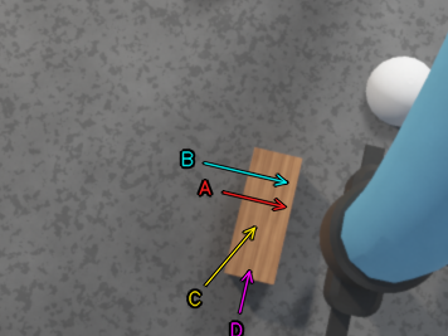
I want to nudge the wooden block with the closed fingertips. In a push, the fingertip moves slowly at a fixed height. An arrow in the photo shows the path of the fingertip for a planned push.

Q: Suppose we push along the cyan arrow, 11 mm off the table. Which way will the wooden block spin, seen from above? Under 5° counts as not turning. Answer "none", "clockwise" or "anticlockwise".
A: clockwise
